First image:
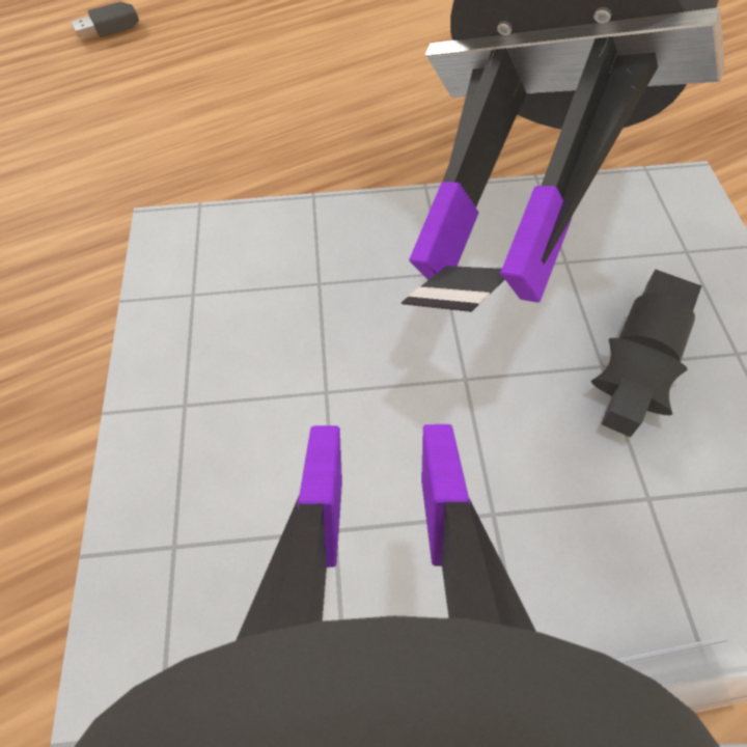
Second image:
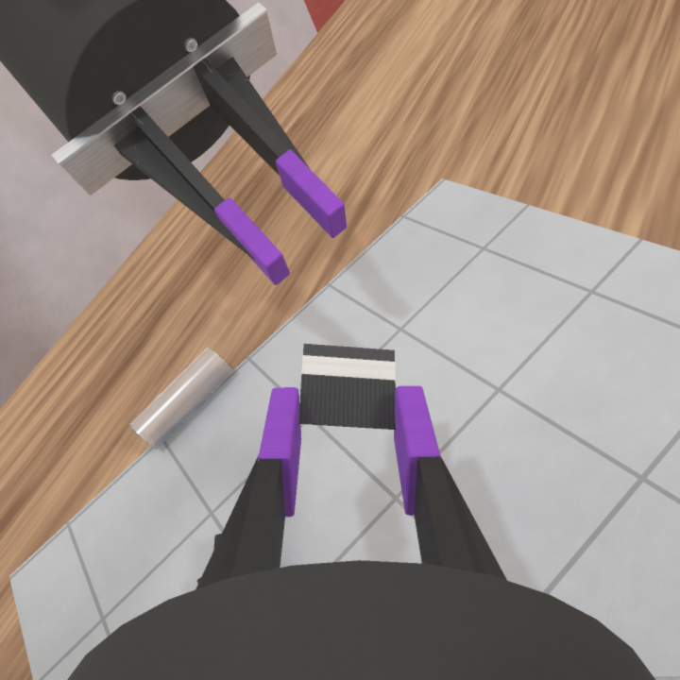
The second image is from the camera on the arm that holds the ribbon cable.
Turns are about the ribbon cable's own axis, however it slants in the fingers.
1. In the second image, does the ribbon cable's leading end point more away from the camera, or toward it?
Away

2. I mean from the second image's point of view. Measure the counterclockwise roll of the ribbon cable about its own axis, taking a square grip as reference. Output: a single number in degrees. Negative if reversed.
-6

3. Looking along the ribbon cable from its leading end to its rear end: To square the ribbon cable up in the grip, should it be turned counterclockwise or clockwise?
Clockwise

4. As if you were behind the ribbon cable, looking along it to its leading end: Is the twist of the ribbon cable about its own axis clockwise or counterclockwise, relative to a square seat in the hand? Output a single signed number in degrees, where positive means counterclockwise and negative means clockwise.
-6

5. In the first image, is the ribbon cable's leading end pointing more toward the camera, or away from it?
Toward
